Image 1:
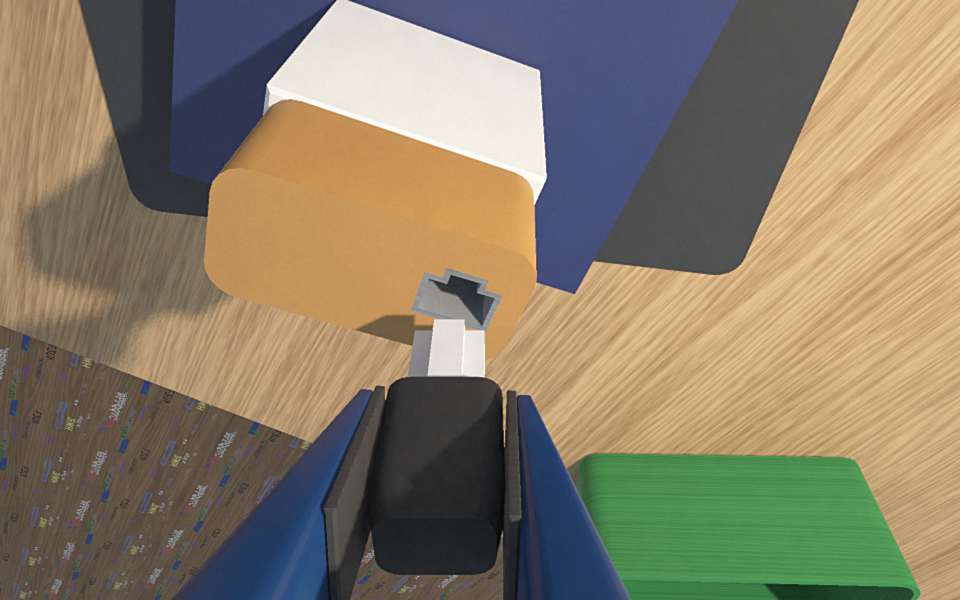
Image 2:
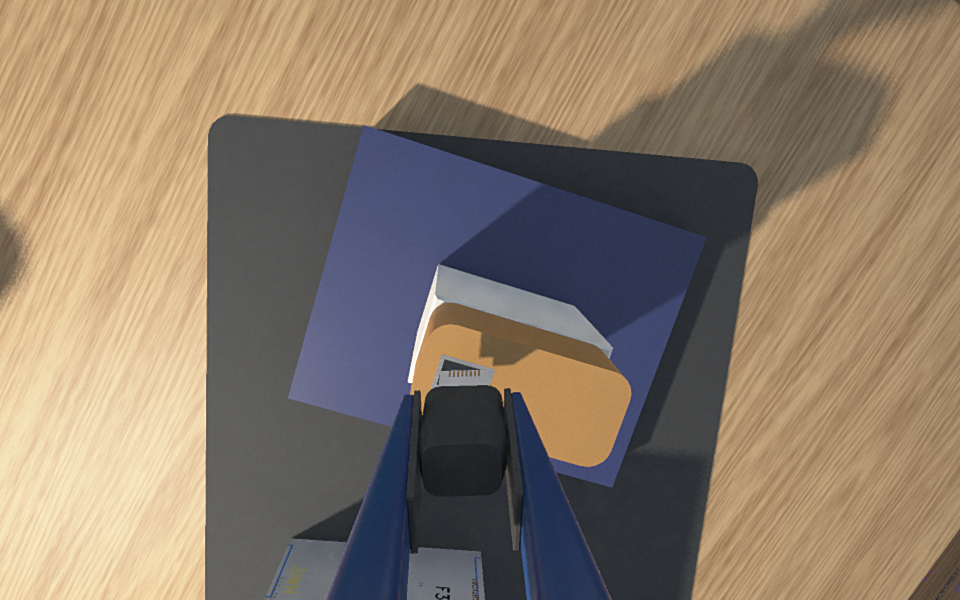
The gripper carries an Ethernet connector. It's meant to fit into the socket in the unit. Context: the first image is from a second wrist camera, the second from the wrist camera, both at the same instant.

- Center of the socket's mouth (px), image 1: (456, 303)
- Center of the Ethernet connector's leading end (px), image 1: (450, 345)
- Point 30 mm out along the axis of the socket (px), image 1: (439, 436)
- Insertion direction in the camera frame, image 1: [0.04, -0.62, 0.78]
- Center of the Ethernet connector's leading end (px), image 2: (465, 382)
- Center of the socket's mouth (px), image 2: (463, 378)
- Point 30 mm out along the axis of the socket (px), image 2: (466, 423)
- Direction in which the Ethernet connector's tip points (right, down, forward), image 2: [-0.02, -0.28, 0.96]
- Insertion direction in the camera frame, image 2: [-0.06, -0.19, 0.98]
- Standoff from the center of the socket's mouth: 9 mm
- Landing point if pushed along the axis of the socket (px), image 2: (464, 371)
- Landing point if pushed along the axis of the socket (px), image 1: (454, 311)
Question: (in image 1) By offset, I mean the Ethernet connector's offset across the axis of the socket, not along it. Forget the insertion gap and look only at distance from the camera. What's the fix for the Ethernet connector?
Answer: Move it toward the camera.
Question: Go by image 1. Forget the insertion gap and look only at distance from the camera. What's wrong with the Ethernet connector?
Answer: Too far from the camera.
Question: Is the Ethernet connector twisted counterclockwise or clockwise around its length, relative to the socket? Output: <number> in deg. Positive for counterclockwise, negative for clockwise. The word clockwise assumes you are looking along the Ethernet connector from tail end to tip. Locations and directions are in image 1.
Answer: 19
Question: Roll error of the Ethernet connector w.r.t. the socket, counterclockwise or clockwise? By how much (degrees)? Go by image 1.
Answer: 19 deg counterclockwise
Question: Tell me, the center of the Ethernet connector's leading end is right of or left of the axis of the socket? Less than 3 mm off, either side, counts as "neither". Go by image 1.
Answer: neither
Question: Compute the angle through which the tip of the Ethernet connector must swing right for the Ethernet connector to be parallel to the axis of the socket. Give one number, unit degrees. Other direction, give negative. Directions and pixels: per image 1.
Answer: 2
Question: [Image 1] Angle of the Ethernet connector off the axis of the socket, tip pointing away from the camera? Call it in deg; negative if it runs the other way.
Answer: 6
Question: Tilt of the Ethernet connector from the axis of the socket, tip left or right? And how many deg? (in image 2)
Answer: 3 deg right
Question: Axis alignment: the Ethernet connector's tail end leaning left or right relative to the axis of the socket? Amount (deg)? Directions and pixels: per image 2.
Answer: 3 deg left
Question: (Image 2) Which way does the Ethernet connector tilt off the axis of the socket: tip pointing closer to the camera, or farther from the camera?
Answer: Closer
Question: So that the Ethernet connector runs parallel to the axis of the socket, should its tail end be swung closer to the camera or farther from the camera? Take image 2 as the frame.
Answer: Closer
